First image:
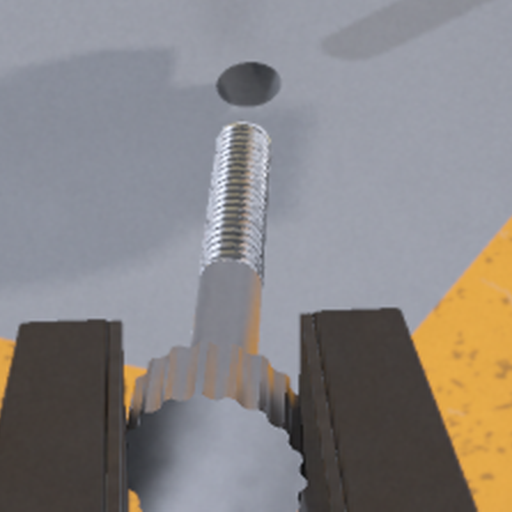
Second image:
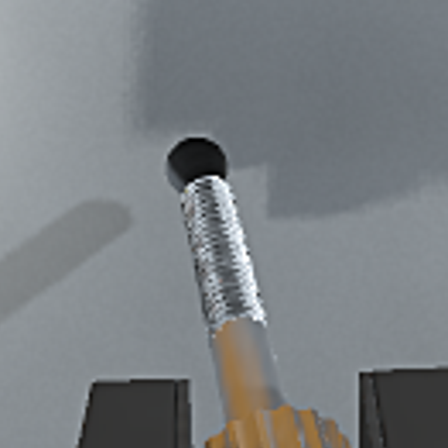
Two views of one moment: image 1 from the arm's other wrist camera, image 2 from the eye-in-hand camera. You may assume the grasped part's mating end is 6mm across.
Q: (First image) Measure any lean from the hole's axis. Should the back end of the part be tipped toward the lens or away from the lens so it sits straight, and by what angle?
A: Away from the lens, 15.7°
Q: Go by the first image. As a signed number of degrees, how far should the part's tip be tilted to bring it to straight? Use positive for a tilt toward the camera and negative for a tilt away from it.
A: +15.7°
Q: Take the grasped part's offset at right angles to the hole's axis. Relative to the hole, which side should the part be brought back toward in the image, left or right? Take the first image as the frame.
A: Right
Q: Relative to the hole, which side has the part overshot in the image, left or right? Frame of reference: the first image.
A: Left
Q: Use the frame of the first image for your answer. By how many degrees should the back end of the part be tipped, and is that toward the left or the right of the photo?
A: 7.4°, toward the right.
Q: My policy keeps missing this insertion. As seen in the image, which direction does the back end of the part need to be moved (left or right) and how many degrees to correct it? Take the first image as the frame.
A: Right, 7.4 degrees
